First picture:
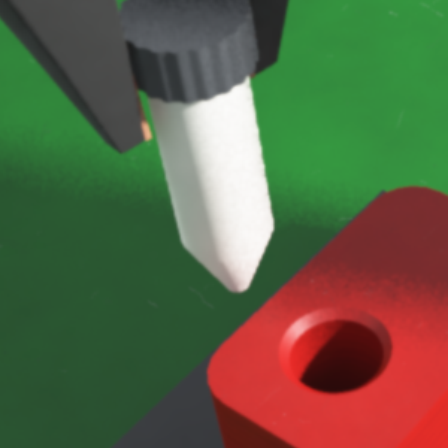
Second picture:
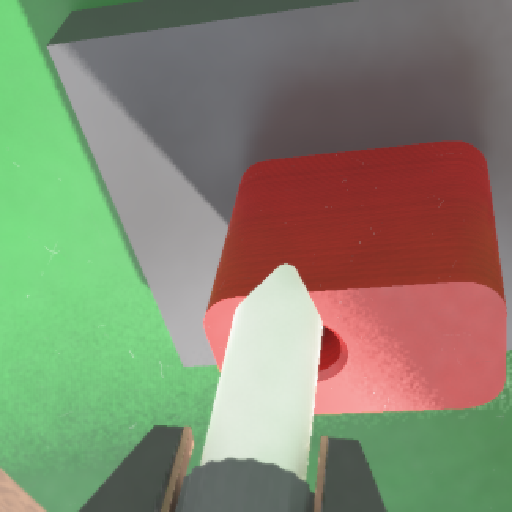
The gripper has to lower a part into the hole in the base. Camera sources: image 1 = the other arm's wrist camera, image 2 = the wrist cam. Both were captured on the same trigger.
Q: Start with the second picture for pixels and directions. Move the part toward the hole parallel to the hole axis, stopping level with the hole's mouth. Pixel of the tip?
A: [287, 268]

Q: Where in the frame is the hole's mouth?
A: [302, 352]

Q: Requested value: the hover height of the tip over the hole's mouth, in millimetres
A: 1.4 mm

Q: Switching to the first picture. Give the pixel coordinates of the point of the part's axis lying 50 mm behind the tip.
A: [203, 113]

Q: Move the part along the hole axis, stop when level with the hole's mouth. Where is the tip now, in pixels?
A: [238, 288]

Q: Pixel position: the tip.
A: [238, 284]

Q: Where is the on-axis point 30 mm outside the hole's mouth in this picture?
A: [323, 253]

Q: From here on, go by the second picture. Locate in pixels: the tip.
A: [286, 272]

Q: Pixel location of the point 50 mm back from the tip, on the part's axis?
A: [258, 440]

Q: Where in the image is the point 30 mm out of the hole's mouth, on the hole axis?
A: [290, 443]

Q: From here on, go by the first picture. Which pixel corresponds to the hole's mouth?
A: [335, 349]

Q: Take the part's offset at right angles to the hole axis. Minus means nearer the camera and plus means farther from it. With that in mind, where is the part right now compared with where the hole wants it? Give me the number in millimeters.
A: +22.6 mm

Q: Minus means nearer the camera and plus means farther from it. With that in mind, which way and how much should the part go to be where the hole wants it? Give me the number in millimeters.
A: -22.6 mm

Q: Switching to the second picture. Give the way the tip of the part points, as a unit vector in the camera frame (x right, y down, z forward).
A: [0.09, -0.73, 0.68]
